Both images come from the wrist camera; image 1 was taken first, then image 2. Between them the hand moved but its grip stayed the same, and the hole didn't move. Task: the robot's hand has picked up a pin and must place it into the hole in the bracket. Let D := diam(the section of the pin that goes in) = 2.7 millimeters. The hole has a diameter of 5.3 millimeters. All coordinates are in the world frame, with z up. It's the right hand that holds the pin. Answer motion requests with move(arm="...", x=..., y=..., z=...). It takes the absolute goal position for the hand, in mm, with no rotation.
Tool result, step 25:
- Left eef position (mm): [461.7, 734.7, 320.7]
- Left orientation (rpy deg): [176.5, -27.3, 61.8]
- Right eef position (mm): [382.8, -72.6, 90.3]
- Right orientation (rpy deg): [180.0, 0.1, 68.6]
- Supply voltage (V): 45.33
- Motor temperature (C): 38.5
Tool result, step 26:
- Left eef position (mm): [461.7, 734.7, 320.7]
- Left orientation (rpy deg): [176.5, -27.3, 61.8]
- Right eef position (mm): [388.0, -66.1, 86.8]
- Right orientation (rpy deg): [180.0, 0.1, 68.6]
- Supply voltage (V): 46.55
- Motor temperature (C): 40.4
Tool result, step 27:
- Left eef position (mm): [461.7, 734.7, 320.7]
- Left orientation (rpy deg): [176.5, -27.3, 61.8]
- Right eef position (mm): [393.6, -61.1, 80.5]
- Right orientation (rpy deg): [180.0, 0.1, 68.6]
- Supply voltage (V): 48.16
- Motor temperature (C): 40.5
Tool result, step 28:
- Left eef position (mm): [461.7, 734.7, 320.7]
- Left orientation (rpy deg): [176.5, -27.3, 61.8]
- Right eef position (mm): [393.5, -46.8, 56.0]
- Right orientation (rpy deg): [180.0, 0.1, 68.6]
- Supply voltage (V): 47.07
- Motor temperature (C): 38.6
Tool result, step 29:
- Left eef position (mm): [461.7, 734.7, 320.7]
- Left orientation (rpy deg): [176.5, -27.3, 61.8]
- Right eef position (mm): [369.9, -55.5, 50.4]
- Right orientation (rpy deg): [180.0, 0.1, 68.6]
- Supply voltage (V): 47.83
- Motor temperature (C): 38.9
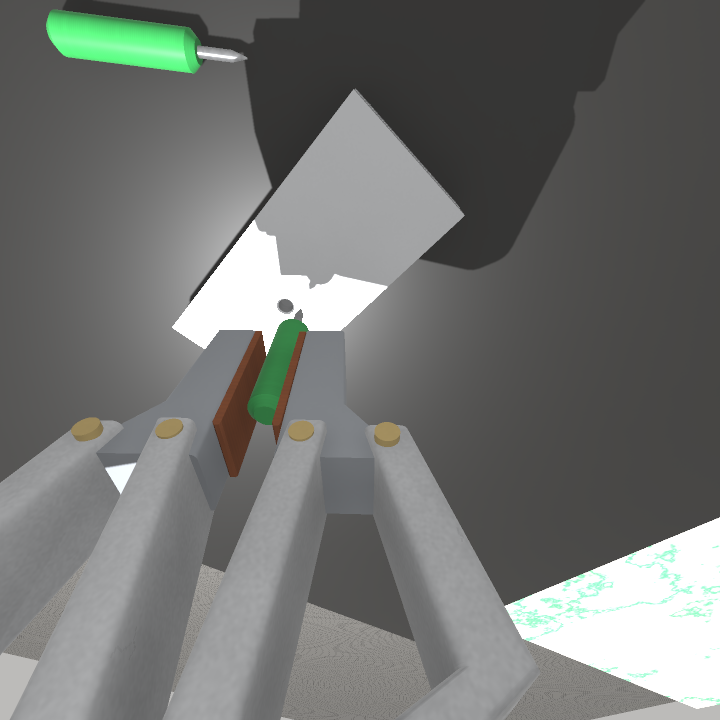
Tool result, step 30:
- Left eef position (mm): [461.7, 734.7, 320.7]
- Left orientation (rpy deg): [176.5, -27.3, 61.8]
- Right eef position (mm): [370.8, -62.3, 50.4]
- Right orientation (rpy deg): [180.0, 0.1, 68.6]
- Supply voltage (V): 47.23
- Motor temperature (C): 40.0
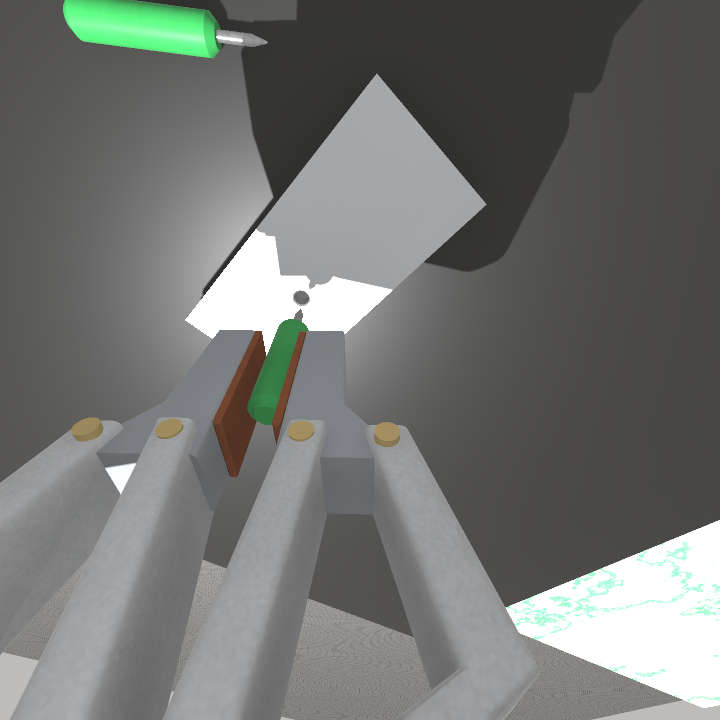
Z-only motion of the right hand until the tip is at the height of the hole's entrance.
move(arm="right", x=370.8, y=-62.3, z=42.6)
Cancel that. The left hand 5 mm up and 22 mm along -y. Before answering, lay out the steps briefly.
Now at [461.7, 734.7, 320.7]
Move by [0.0, -22.0, 5.0]
x: 461.7 + 0.0 = 461.7
y: 734.7 - 22.0 = 712.7
z: 320.7 + 5.0 = 325.7
Answer: move(arm="left", x=461.7, y=712.7, z=325.7)
